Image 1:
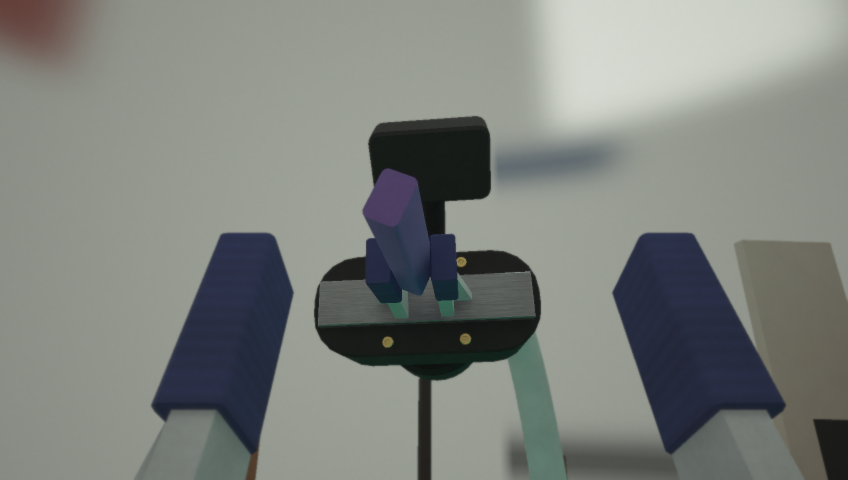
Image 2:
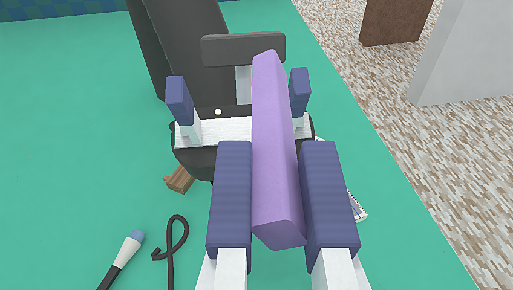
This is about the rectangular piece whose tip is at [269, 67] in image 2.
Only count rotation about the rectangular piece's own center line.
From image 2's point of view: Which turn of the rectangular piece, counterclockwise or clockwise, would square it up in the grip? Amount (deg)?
25° clockwise
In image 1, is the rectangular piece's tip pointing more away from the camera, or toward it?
Toward
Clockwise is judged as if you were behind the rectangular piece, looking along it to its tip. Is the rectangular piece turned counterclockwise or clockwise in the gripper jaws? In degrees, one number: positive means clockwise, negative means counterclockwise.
-25
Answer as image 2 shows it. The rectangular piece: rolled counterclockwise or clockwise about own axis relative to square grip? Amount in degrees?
25° counterclockwise
